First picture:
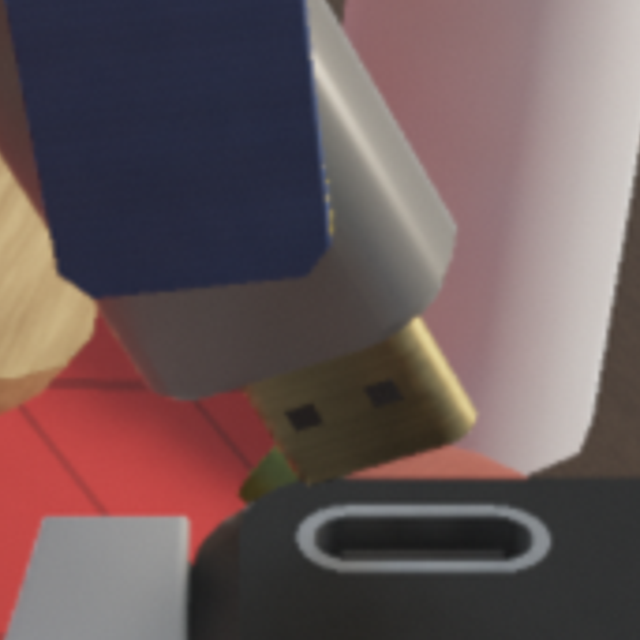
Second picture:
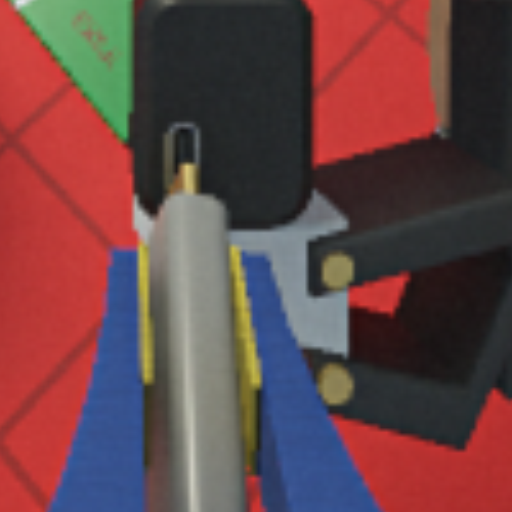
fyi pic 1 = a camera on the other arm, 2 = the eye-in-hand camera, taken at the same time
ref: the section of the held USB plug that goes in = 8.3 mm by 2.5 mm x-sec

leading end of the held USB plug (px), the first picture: (388, 449)
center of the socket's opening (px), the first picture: (423, 539)
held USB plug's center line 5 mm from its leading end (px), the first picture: (330, 354)
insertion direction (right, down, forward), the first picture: [0.00, 0.92, 0.38]
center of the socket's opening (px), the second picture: (183, 161)
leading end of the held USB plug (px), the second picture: (182, 183)
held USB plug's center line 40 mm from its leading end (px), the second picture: (195, 502)
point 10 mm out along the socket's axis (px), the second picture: (189, 188)
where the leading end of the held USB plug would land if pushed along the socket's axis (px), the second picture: (180, 172)
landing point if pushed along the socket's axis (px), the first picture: (386, 533)
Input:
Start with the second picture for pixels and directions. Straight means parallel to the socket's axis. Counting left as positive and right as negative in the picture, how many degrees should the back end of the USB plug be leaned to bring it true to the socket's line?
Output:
-7.8°
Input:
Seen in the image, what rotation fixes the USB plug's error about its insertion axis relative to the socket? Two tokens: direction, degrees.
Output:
anticlockwise 15.2
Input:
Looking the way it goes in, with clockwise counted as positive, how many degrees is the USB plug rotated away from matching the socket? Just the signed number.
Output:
+15.2
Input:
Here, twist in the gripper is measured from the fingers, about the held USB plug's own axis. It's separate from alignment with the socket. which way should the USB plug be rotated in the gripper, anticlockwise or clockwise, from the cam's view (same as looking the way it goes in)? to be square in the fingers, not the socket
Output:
anticlockwise
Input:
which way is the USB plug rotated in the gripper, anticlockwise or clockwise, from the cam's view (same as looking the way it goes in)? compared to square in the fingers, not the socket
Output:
clockwise
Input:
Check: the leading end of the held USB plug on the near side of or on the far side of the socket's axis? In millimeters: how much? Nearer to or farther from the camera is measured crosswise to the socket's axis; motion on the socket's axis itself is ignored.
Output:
far side, 1 mm
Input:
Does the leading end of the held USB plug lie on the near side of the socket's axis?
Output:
no
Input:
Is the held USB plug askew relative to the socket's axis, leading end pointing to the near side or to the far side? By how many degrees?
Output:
near side, 27.7°
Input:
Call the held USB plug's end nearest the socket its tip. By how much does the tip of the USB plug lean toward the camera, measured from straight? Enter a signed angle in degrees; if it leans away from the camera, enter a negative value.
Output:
27.7°
